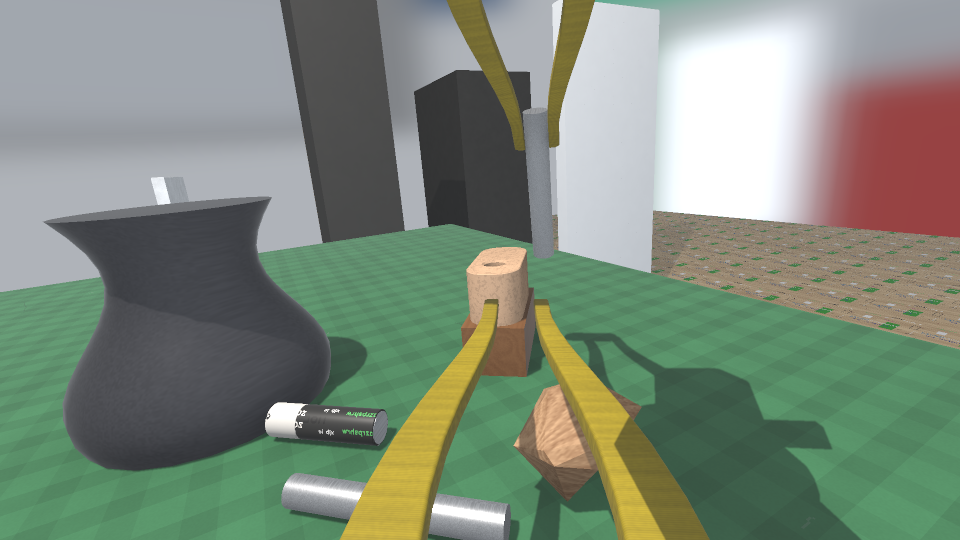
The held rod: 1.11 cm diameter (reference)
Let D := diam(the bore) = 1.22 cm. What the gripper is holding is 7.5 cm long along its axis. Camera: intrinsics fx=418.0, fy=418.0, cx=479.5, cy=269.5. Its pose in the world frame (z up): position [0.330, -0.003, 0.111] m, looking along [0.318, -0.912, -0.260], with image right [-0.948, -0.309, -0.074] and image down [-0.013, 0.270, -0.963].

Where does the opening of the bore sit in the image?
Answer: (494, 263)
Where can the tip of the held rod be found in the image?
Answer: (543, 253)
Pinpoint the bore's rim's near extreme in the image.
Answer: (494, 266)
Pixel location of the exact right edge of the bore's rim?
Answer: (505, 262)
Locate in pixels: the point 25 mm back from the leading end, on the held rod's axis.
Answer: (541, 211)
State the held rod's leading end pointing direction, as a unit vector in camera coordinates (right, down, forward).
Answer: [0.13, 0.83, 0.55]
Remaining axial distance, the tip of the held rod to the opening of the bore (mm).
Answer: 3.1 mm
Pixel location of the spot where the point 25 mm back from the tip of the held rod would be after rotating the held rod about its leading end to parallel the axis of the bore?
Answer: (542, 207)
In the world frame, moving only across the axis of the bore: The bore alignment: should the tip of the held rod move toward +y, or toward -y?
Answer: +y
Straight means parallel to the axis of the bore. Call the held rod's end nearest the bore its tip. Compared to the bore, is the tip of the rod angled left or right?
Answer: Right.
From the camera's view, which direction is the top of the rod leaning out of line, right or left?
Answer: Left
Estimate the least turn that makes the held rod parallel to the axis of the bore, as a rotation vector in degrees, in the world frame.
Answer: [18, 2, 0]
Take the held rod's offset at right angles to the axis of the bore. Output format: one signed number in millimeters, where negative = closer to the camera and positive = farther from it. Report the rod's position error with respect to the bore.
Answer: 4.0
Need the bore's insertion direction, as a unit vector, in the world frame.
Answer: [0.00, 0.00, -1.00]
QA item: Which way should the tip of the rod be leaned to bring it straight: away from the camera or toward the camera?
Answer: The tip should be leaned 18° toward the camera.
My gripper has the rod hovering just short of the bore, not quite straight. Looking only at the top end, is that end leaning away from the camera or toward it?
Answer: Toward the camera.
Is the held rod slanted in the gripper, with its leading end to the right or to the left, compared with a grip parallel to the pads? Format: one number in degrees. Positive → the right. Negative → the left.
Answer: 0
